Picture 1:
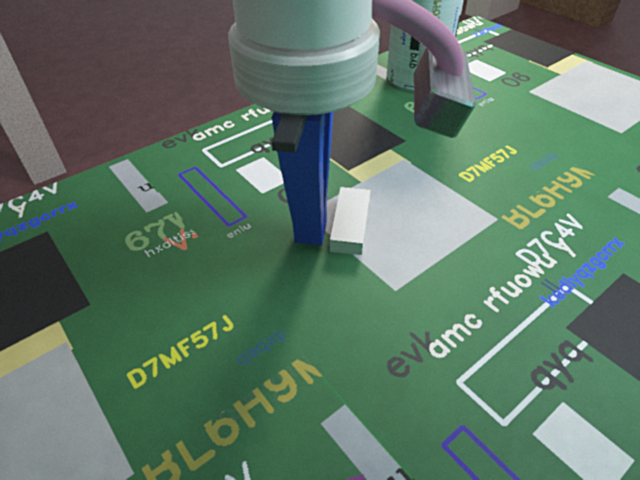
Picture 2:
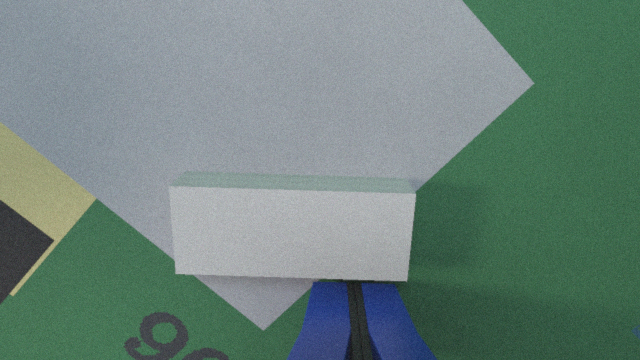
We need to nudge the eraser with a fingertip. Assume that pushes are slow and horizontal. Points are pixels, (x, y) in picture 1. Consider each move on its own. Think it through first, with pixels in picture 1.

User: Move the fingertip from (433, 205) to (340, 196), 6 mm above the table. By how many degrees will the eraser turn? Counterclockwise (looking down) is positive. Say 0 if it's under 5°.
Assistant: Center of mass: (350, 219)
Looking along the push, its line passes 26 mm right of the center of mass.
Pushing on the right turns it counterclockwise.
Answer: 49

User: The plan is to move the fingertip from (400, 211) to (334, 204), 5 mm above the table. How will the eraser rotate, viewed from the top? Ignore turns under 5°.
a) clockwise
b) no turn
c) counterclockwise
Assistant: Center of mass: (350, 219)
Looking along the push, its line passes 16 mm right of the center of mass.
Pushing on the right turns it counterclockwise.
Answer: c

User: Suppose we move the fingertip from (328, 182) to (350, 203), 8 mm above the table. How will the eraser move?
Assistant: Center of mass: (350, 219)
Looking along the push, its line passes 10 mm left of the center of mass.
Pushing on the left turns it clockwise.
Answer: It slides, and turns clockwise by about 35° (seen from above).

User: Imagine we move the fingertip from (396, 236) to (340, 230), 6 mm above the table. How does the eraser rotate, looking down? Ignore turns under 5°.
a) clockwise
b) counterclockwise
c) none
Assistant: Center of mass: (350, 219)
Looking along the push, its line passes 13 mm left of the center of mass.
Pushing on the left turns it clockwise.
Answer: a

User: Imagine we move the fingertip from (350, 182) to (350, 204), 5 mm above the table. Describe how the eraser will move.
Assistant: Center of mass: (350, 219)
The line of the push goes through the center of mass.
That leaves almost no lever to turn it.
Answer: It slides along with almost no turn.

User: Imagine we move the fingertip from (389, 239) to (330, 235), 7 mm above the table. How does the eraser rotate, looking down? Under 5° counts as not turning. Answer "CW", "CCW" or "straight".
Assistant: Center of mass: (350, 219)
Looking along the push, its line passes 18 mm left of the center of mass.
Pushing on the left turns it clockwise.
Answer: CW
